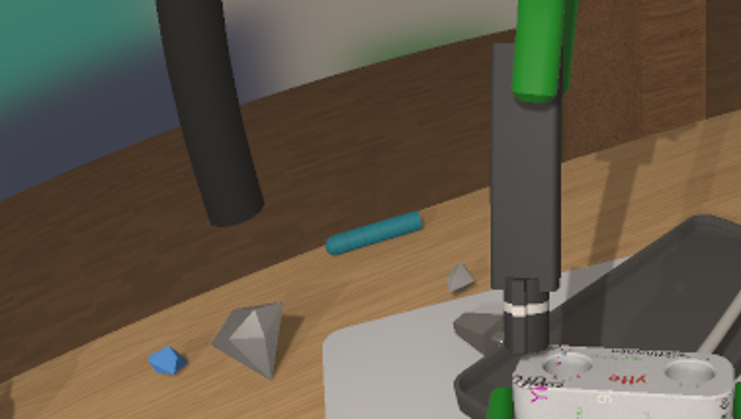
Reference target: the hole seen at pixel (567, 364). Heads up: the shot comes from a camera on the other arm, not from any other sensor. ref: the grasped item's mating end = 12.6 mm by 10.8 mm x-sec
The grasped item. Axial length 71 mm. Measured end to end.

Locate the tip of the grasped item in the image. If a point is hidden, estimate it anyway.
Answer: [526, 346]

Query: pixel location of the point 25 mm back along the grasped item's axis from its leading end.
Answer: [525, 243]

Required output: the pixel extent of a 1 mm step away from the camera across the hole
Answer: 2.0

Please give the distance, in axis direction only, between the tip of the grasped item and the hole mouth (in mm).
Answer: 2.6

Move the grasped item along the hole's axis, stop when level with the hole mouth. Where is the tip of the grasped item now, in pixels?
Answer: [527, 356]

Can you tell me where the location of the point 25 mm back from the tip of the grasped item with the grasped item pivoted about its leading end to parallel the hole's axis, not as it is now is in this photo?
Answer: [521, 247]

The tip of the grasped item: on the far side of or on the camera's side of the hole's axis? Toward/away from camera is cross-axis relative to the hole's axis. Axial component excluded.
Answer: Far side

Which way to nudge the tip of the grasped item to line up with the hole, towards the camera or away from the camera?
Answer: Towards

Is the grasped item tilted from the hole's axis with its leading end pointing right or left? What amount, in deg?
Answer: 2.2 degrees left

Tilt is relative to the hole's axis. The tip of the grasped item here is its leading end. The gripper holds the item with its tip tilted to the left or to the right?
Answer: The tip is tilted to the left.

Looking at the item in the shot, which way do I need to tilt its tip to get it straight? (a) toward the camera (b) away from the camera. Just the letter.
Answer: b

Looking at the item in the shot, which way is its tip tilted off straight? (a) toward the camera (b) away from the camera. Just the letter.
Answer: a
